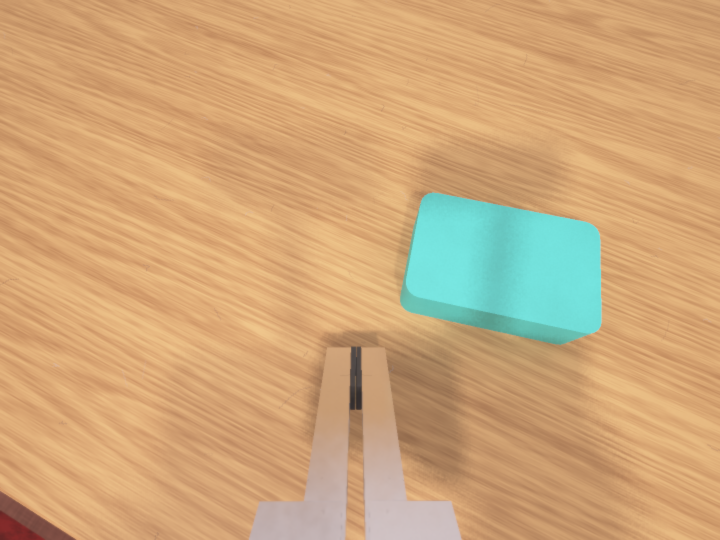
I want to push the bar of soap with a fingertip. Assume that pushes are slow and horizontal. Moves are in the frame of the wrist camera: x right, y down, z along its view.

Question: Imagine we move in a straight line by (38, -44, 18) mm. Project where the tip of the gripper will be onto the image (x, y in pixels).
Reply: (430, 264)

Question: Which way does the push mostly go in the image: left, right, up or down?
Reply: up

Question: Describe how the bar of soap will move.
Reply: It slides, and turns clockwise by about 25° (seen from above).

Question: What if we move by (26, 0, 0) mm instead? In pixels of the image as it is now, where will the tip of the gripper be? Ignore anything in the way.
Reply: (411, 357)

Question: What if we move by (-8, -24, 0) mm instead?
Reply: (339, 306)

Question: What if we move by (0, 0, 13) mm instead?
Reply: (356, 351)

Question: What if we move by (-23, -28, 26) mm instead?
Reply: (313, 294)

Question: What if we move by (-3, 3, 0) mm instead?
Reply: (349, 362)

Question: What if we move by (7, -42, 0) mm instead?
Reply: (371, 266)
